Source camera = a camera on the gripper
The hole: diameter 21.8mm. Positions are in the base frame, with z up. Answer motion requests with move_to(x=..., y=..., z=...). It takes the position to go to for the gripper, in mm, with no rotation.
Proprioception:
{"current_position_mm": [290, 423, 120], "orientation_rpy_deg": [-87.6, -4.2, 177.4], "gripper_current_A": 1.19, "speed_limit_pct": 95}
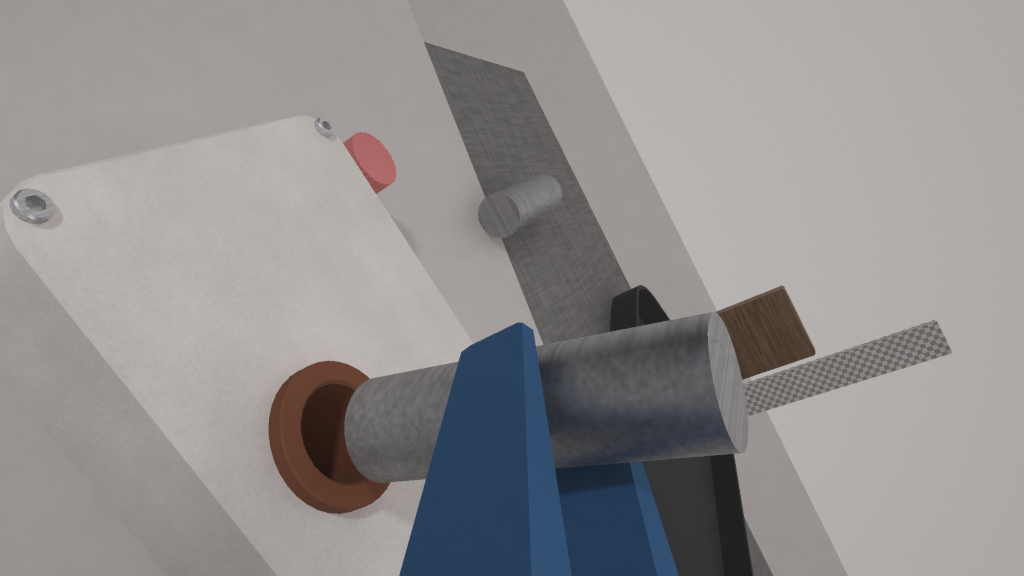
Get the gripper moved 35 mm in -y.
move_to(x=290, y=388, z=120)
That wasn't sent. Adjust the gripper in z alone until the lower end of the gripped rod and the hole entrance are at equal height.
move_to(x=290, y=423, z=111)
